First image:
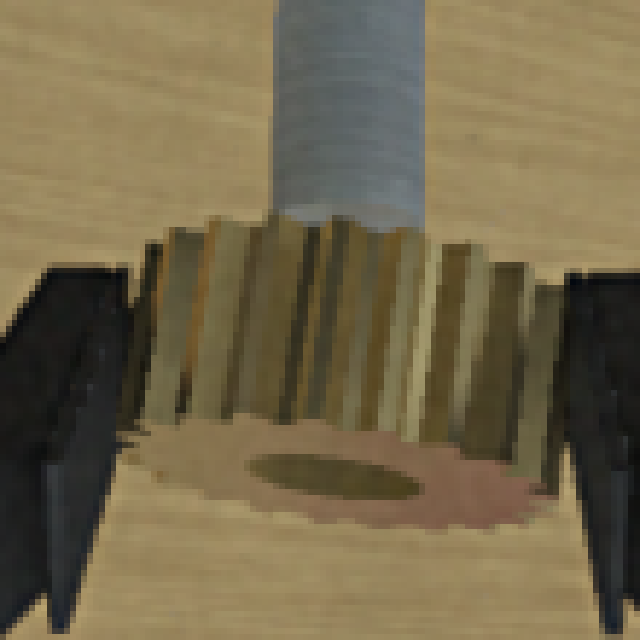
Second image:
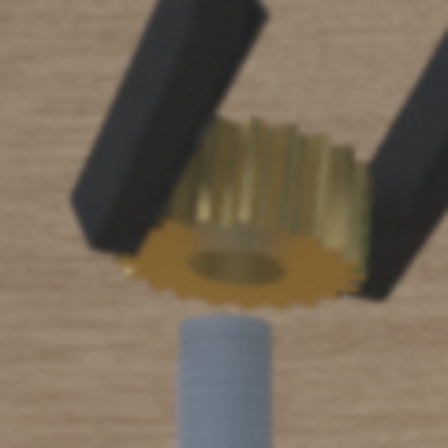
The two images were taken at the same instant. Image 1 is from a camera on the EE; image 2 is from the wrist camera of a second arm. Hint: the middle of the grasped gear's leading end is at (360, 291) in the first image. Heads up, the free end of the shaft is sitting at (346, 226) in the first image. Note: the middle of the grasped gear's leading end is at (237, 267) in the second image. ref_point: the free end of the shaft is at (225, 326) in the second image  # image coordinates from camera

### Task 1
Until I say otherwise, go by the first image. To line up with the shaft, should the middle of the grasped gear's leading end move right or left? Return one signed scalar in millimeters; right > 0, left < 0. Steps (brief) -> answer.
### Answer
Leading end at (360, 291), shaft at (346, 226)
Gap along the axis ≈ 5.4 mm
Pushed straight on, it lands at (361, 206)
Its miss has a component of 14.5 px right
Scale that way ≈ 16.31 px/mm
Offset = 14.5 / 16.31 = 0.9 mm
So: -0.9

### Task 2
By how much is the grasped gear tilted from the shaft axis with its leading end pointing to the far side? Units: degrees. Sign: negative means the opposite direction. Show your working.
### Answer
Leading end at (360, 291)
10 mm back along its center line: (337, 453)
If it were straight, that would be at (357, 455)
The difference has a component of 0.1 px to the near side
At about 3.97 px/mm, that's 0.1 / 3.97 = 0.0 mm
Its back end leans asin(0.0 / 10) = 0° that way
So: 0

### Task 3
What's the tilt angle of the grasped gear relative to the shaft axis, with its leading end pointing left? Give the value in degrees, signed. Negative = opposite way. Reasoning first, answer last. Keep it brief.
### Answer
Leading end at (360, 291)
10 mm back along its center line: (337, 453)
If it were straight, that would be at (357, 455)
The difference has a component of 20.6 px left
At about 17.13 px/mm, that's 20.6 / 17.13 = 1.2 mm
Its back end leans asin(1.2 / 10) = 7° that way, so its leading end points right
So: -7

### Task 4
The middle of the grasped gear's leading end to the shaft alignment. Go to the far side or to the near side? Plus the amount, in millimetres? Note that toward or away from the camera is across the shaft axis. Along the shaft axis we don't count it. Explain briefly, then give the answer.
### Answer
The first image: leading end at (360, 291), shaft at (346, 226)
The second image: leading end at (237, 267), shaft at (225, 326)
Let g be the gap along the axis, d the offset away from the first image's camera, and s the offset to the right in the first image
s ≈ 0.9 mm
In the first image it looks 3.9 mm out along the axis: 0.95 g + 0.32 d = 3.9
In the second image it looks 6.2 mm out along the axis: 0.96 g - 0.23 d + 0.14 s = 6.2
Solving: g = 5.4 mm, d = -3.9 mm
So: 3.9 mm to the far side

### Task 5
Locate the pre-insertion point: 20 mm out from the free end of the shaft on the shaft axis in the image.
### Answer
(341, 545)

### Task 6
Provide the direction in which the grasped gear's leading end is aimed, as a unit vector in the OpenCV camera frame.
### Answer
[0.13, -0.94, 0.33]

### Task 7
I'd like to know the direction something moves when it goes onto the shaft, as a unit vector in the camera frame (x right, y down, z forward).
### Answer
[0.01, -0.95, 0.33]

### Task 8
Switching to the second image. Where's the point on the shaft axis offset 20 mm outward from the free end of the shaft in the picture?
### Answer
(225, 151)

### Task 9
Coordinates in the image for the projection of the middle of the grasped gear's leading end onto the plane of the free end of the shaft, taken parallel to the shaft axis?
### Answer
(237, 317)

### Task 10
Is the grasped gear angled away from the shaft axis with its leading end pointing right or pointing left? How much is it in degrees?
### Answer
6 degrees left

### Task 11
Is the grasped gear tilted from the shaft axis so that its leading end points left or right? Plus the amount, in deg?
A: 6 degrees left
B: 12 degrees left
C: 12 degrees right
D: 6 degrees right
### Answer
A
